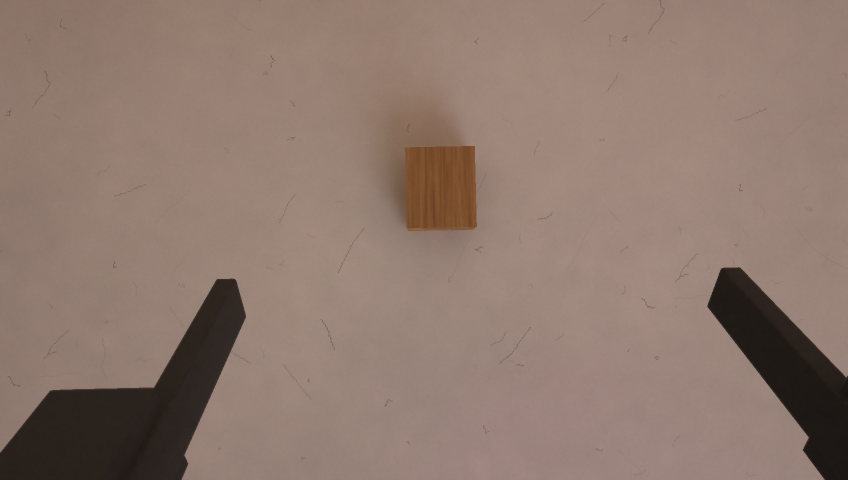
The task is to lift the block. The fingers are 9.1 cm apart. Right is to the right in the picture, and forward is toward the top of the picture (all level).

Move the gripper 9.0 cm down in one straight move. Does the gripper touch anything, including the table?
Yes.

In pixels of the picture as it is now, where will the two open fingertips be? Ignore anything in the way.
(330, 281) and (572, 275)

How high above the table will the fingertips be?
-1.3 cm

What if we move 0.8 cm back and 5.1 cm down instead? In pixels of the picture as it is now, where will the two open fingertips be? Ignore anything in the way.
(305, 312) and (612, 305)

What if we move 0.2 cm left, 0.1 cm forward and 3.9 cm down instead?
(288, 284) and (620, 276)

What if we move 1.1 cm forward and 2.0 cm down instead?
(275, 243) and (659, 234)

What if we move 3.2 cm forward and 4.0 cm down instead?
(298, 172) and (624, 165)

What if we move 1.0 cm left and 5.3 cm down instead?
(273, 285) and (575, 278)

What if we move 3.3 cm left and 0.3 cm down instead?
(85, 294) and (540, 284)

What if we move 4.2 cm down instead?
(298, 286) and (624, 279)
